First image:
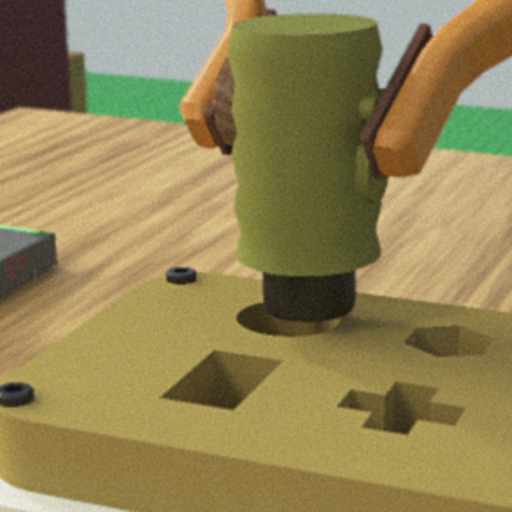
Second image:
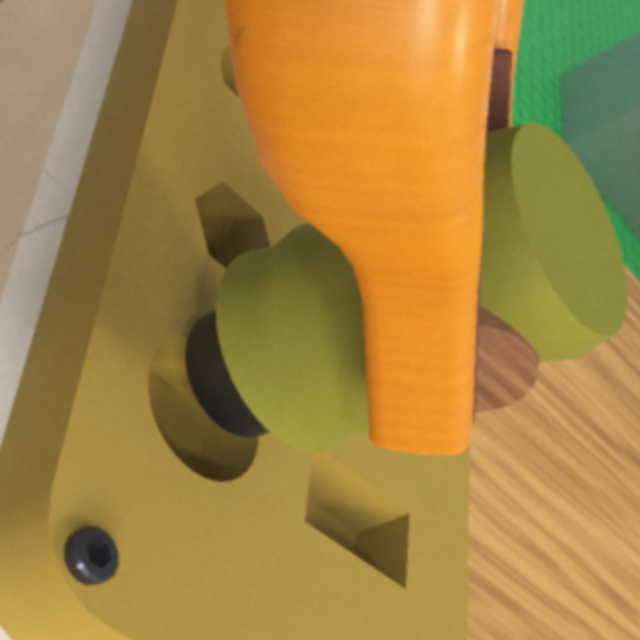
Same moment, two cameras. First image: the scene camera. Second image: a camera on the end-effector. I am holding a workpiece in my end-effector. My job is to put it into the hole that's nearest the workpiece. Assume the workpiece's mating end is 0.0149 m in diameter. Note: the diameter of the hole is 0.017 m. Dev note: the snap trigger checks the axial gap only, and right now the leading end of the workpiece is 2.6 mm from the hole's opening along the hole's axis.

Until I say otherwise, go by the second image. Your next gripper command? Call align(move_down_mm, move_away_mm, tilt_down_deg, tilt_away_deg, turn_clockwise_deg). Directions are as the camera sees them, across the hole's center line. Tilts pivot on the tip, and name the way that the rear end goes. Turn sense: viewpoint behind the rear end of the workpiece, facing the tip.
align(2.1, -3.3, -2, 1, 0)
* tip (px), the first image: [309, 306]
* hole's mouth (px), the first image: [288, 317]
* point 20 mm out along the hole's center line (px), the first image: [289, 198]
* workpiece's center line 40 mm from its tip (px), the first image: [304, 52]
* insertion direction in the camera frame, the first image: [-0.01, 0.90, 0.43]
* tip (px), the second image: [231, 376]
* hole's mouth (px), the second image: [205, 408]
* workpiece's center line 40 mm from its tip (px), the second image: [535, 245]
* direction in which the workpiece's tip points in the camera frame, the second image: [-0.81, 0.30, 0.50]
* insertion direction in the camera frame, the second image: [-0.81, 0.34, 0.49]
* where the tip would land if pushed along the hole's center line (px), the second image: [214, 384]
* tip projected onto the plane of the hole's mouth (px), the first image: [309, 322]
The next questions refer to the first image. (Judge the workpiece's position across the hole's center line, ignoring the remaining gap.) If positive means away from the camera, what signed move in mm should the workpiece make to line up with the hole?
+2 mm
